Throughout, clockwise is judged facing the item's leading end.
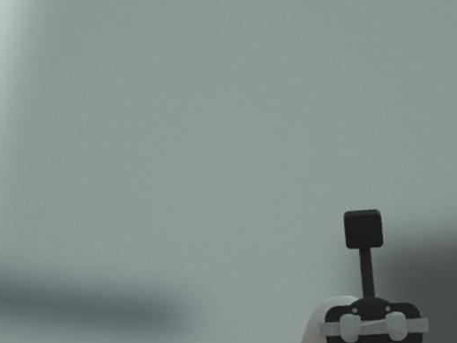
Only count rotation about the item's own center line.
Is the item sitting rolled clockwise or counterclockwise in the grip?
Counterclockwise
